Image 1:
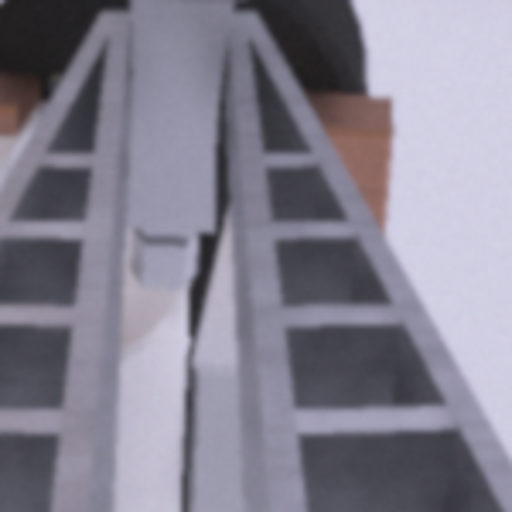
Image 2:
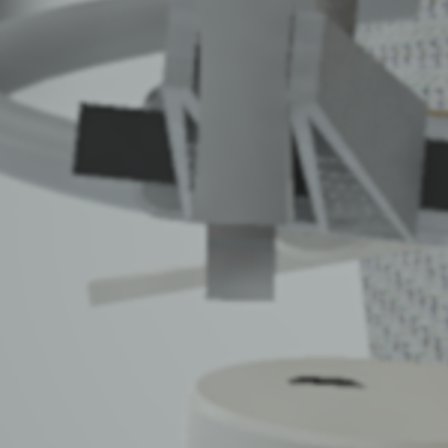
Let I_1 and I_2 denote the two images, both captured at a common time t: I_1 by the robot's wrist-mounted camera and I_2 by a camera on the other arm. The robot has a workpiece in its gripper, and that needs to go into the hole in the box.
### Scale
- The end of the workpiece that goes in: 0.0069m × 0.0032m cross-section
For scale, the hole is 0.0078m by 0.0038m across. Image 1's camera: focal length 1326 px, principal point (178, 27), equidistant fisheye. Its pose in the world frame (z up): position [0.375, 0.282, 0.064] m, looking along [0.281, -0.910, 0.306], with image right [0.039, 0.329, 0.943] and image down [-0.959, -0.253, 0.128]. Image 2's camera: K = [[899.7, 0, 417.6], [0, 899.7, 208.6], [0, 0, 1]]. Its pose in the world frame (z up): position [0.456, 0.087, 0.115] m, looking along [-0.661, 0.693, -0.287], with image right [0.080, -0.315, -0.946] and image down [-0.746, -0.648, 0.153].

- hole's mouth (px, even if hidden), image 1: (79, 290)

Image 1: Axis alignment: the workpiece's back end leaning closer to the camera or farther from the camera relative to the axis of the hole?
farther

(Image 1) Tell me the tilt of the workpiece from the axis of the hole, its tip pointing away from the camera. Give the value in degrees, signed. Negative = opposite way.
-5

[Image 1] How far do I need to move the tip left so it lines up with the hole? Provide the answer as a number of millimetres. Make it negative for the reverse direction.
9.0

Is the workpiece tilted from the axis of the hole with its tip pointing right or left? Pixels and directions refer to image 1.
left
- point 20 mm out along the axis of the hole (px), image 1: (75, 134)
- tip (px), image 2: (242, 298)
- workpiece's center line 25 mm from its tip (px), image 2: (248, 50)
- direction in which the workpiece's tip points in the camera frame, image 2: [-0.04, 1.00, 0.09]
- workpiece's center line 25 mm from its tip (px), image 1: (177, 58)
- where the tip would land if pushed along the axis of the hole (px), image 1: (161, 330)
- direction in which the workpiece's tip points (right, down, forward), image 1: [-0.06, 0.94, 0.35]

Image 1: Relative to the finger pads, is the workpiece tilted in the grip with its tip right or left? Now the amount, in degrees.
left, 4°
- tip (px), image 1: (162, 281)

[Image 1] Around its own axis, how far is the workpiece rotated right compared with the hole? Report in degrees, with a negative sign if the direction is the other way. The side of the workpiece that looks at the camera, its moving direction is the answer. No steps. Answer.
0
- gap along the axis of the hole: 6.5 mm
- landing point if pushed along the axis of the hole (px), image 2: (237, 361)
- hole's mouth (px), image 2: (325, 381)

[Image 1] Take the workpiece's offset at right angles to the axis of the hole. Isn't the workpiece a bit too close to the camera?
Yes

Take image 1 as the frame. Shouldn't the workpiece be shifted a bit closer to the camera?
No
